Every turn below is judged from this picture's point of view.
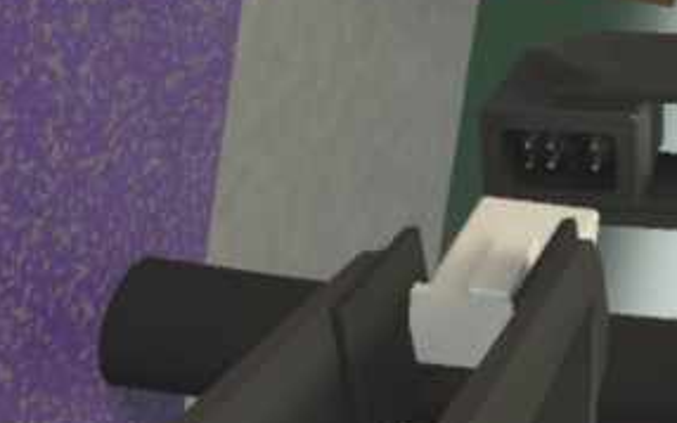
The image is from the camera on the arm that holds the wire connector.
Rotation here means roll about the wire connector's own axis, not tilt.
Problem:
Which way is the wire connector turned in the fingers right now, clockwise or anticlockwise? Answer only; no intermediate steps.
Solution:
Clockwise
